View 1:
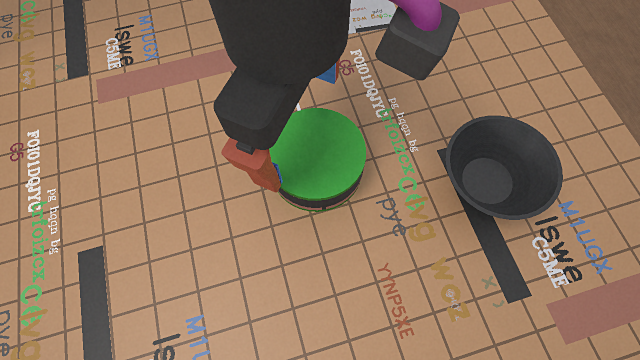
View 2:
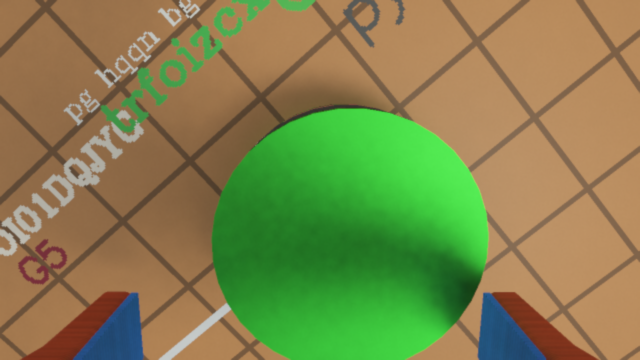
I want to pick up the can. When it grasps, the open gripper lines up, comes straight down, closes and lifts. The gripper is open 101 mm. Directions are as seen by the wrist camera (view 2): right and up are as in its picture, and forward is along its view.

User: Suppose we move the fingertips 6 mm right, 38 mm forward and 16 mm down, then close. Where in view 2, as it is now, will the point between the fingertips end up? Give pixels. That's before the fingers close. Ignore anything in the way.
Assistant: (330, 335)

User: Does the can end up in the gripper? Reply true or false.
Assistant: false

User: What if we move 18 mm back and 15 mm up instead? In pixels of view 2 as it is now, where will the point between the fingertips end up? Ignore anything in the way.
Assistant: (310, 290)

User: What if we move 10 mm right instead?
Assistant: (344, 325)

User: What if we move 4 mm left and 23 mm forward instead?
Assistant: (301, 303)
